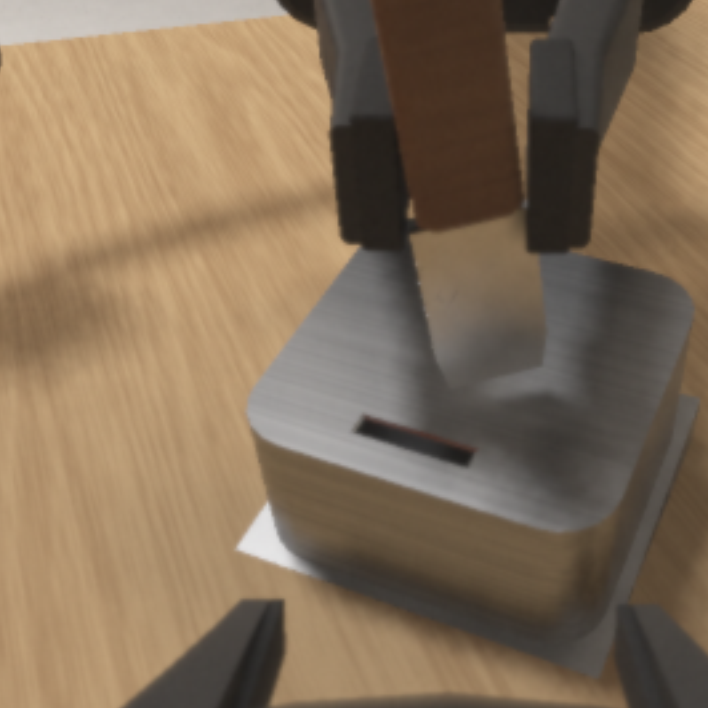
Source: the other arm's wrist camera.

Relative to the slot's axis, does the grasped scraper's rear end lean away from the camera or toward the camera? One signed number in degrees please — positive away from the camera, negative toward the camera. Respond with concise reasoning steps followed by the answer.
Tip at (495, 376)
50 mm back along its center line: (454, 119)
If it were straight, that would be at (495, 126)
The difference has a component of 10.5 px away from the camera
At about 3.95 px/mm, that's 10.5 / 3.95 = 2.7 mm
Its rear end leans asin(2.7 / 50) = 3° that way, so its tip points toward the camera
So: +3
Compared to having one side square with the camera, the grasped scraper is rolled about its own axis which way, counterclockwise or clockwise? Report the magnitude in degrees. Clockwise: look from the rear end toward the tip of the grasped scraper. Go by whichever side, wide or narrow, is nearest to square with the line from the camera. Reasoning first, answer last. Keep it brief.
Across its tip, its midline runs from (449, 387) to (541, 364)
Square to the camera, that would run from (448, 383) to (543, 368)
So it's rolled about 7° counterclockwise
So: Counterclockwise, 7°
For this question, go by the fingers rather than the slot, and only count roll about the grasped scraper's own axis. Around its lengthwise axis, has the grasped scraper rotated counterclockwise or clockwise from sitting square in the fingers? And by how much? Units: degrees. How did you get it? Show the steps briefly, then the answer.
Across its tip, its midline runs from (449, 387) to (541, 364)
Square in the fingers, that would run from (448, 379) to (543, 372)
So it's rolled about 14° counterclockwise
So: Counterclockwise, 14°
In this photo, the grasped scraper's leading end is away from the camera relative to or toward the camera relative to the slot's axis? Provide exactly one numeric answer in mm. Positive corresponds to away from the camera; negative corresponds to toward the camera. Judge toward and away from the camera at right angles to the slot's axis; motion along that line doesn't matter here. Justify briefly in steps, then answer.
Tip at (495, 376), slot at (413, 440)
Gap along the axis ≈ 4.5 mm
Pushed straight in, it lands at (495, 393)
Its miss has a component of 43.1 px away from the camera
Scale that way ≈ 4.3 px/mm
Offset = 43.1 / 4.3 = 10.0 mm
So: +10.0
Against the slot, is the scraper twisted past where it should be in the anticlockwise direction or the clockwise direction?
anticlockwise
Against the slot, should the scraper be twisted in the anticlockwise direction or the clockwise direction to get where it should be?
clockwise
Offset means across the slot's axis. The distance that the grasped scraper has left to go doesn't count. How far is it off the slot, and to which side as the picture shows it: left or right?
14.5 mm to the right
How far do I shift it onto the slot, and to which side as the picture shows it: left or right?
14.5 mm to the left
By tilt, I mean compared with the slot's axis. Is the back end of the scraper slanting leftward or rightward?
It slants leftward.
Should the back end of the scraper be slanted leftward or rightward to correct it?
It should be slanted rightward.
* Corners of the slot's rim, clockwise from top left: (363, 416), (475, 450), (466, 465), (354, 430)
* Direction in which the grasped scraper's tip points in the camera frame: [0.15, 0.72, 0.68]
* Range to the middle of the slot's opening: 18.3 cm
